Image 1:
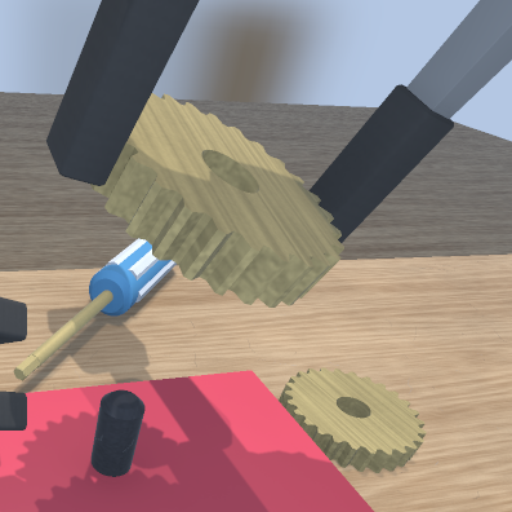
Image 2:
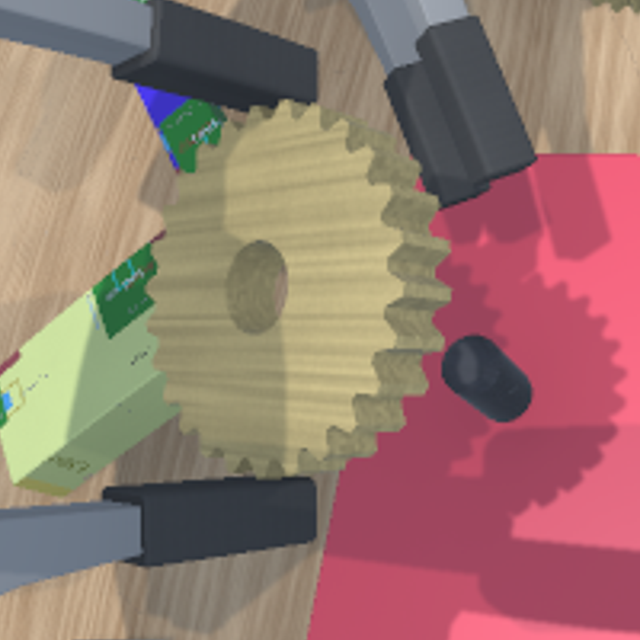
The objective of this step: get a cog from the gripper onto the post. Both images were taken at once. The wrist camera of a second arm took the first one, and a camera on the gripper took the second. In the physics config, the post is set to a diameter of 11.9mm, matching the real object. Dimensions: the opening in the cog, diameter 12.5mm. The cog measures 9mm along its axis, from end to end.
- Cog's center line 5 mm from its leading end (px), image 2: [278, 289]
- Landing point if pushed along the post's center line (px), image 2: [435, 387]
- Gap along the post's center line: 50 mm

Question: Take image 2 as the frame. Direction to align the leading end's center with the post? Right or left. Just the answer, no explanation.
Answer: Right

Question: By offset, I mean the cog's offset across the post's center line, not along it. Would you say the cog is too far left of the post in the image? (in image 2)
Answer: Yes
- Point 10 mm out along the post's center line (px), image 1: [130, 368]
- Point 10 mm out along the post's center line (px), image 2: [448, 345]
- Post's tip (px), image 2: [467, 362]

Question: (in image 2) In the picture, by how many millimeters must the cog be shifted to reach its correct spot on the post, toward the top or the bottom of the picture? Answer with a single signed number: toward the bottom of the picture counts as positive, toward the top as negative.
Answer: -4 mm

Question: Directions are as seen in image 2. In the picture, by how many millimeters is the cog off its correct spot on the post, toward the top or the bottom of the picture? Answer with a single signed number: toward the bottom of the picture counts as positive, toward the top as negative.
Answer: +4 mm
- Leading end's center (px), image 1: [201, 214]
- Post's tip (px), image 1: [124, 399]

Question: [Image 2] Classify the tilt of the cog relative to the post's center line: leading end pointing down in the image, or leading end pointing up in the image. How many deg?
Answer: Up, 12°

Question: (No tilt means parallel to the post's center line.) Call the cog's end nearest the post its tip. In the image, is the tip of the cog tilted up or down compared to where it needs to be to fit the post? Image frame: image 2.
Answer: up
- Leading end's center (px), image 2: [304, 292]

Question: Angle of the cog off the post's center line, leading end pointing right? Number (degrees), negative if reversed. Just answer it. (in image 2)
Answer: 17

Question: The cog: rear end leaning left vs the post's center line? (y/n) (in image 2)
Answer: Yes
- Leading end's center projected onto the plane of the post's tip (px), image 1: [150, 410]

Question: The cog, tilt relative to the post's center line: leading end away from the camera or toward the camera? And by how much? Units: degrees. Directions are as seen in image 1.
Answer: Away, 5°

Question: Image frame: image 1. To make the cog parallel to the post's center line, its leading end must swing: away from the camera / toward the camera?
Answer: Toward
